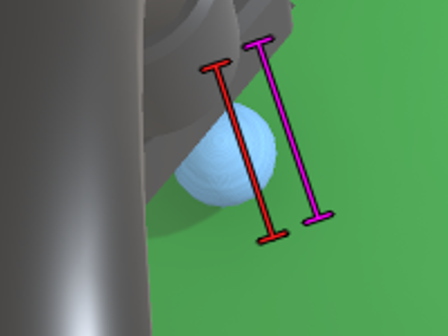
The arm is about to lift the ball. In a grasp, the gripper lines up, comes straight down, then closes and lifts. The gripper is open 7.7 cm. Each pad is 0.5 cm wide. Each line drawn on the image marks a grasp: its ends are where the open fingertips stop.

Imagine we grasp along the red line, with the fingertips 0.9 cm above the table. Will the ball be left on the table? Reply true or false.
false
